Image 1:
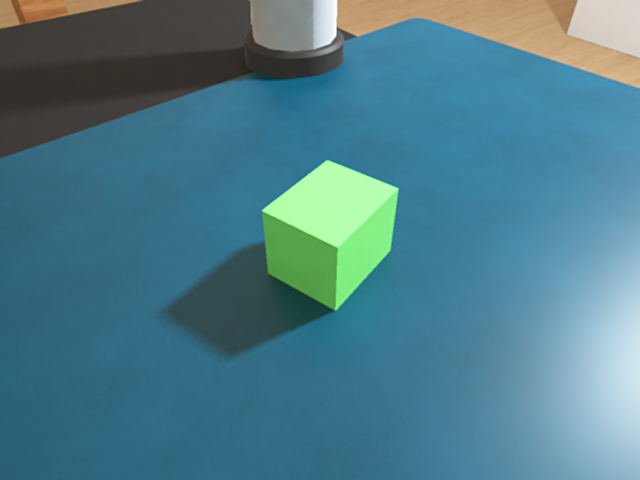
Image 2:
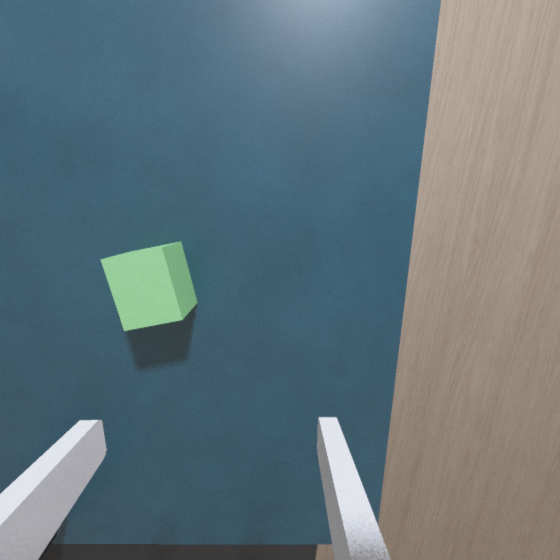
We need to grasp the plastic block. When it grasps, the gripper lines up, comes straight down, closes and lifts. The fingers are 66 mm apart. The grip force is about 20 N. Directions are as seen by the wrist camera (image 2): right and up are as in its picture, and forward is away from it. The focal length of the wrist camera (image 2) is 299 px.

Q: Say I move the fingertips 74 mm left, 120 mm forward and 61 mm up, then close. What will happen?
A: It's held firmly, and lifts cleanly.

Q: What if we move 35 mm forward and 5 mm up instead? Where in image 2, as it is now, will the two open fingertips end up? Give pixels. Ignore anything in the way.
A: (152, 381) and (307, 379)

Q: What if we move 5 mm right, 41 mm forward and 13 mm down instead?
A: (168, 417) and (316, 415)

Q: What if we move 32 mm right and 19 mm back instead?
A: (190, 475) and (457, 471)

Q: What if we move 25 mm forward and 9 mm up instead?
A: (141, 379) and (309, 377)

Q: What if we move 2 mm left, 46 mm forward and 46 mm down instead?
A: (158, 481) and (300, 479)

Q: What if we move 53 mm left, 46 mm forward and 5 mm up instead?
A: (49, 373) and (191, 371)

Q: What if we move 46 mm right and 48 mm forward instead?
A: (262, 382) and (402, 380)
